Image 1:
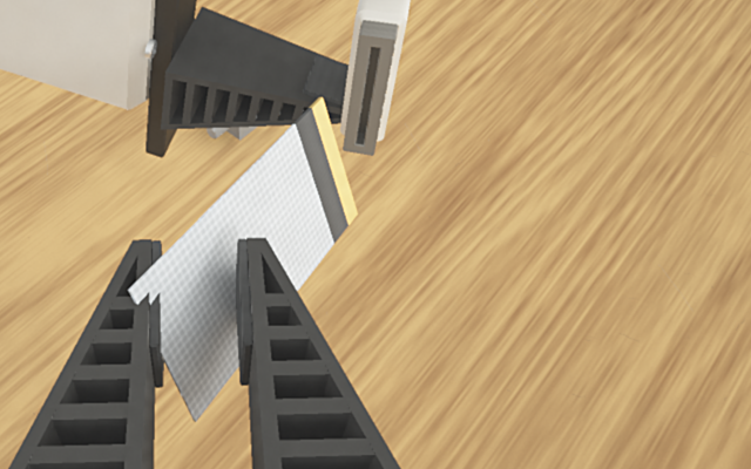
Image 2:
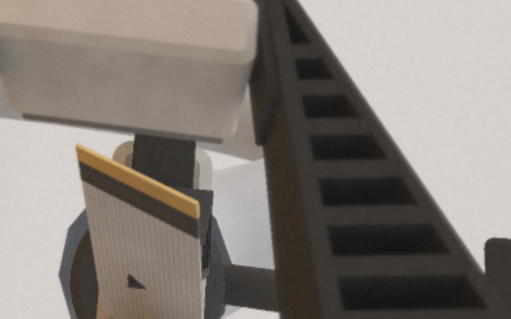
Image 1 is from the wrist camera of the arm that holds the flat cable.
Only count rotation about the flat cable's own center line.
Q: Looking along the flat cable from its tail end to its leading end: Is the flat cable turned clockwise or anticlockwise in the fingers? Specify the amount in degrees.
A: 24° anticlockwise
